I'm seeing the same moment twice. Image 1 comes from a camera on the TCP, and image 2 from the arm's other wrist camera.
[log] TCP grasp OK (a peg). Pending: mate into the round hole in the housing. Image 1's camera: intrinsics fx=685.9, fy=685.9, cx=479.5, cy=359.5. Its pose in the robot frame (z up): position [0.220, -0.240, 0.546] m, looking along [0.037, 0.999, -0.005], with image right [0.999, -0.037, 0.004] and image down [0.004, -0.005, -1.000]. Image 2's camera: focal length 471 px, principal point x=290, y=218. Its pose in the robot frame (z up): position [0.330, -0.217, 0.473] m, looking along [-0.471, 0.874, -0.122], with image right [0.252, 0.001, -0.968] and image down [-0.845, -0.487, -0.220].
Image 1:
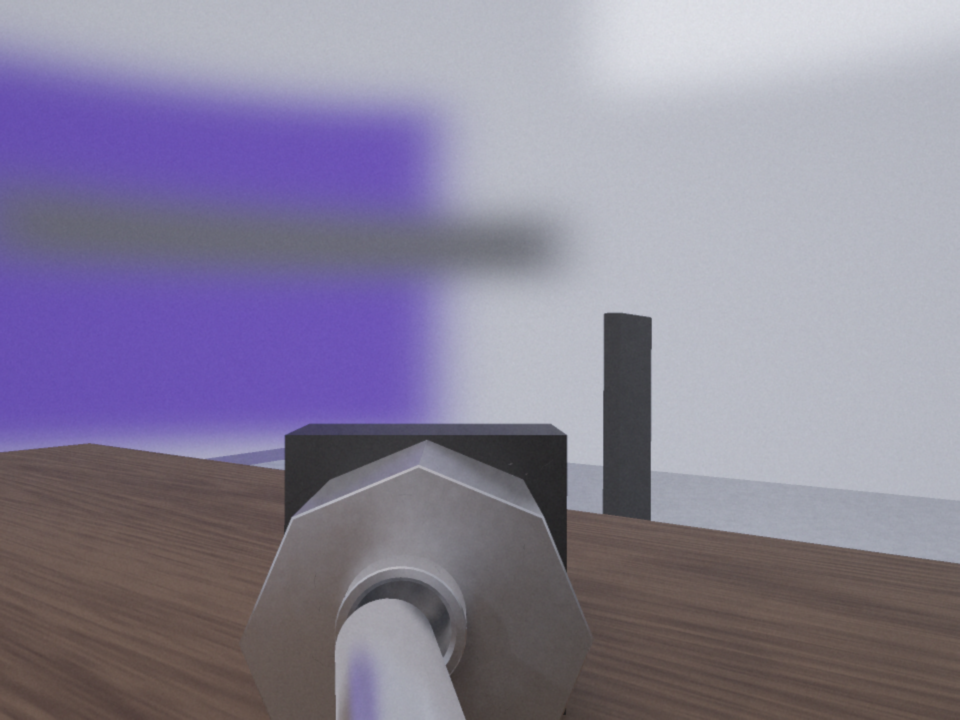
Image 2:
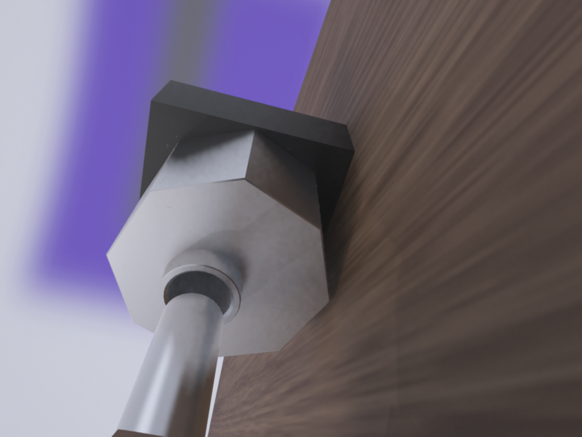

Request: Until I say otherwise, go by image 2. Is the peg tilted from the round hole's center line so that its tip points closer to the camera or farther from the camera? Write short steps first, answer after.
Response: If it were straight, the peg would be seen about 43° from end-on
It's seen about 32° from end-on
Its rear end leans 43 - 32 = 11° closer to the camera, so its tip points farther from the camera
So: farther
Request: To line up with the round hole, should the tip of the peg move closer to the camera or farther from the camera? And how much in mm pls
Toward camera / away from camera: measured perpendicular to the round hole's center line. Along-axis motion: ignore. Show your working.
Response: Image 2: tip at x=192, y=320, round hole at x=198, y=299
Image 1: tip at x=385, y=647, round hole at x=400, y=632
Let g be the gap along the axis, d the offset away from image 2's camera, and s the offset to the right in image 2
s ≈ -0.1 mm
In image 2 it looks 8.1 mm out along the axis: 0.64 g + 0.76 d = 8.1
In image 1 it looks -2.8 mm across the axis (right is positive): -0.99 d + 0.14 s = -2.8
Solving: g = 9.3 mm, d = 2.8 mm
So: 2.8 mm closer
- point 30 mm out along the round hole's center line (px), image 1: x=389, y=692
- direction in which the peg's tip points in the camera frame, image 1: [-0.21, -0.01, 0.98]
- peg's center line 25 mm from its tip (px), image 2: x=181, y=361
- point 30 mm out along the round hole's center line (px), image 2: x=183, y=356
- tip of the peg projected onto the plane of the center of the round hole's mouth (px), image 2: x=197, y=304
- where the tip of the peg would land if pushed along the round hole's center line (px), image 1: x=389, y=632
